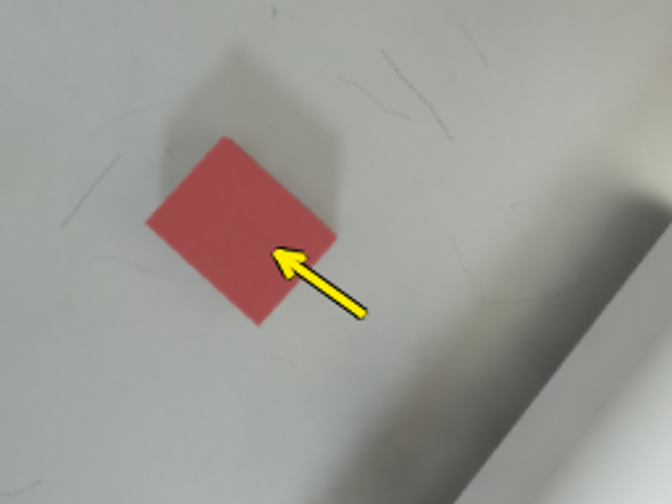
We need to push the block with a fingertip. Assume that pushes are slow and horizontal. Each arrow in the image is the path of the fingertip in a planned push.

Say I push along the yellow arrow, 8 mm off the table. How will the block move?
It slides along with almost no turn.
